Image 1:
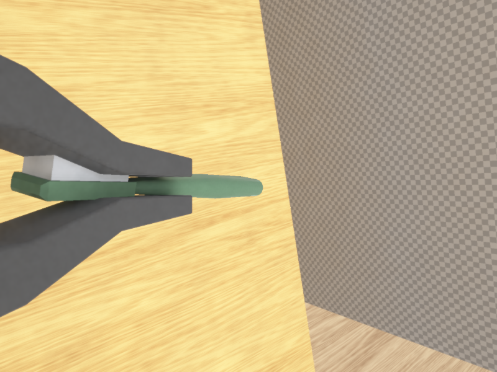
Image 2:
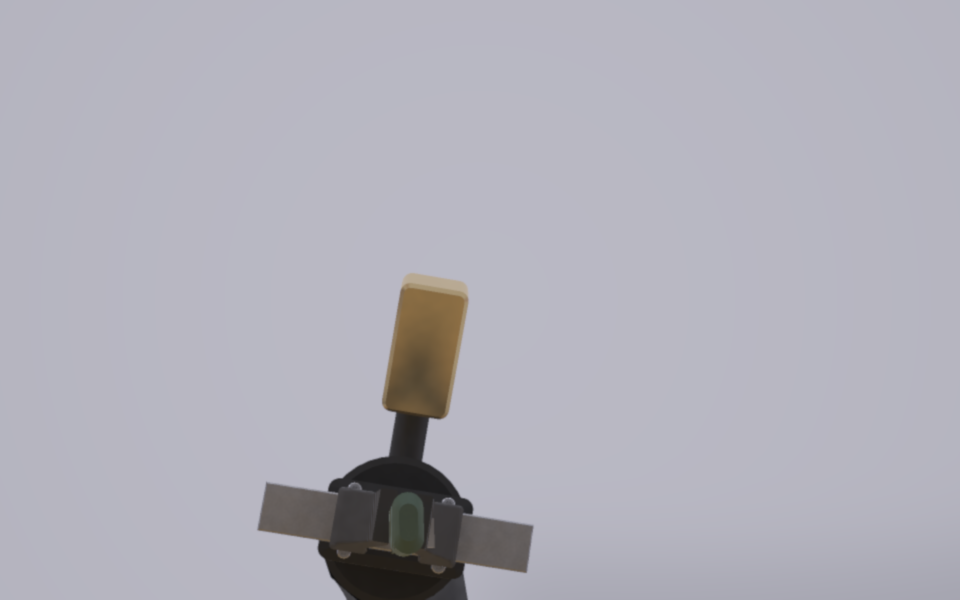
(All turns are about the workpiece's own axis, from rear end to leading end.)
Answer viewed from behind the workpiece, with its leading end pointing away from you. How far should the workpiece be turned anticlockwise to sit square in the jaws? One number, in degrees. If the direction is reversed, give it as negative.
11
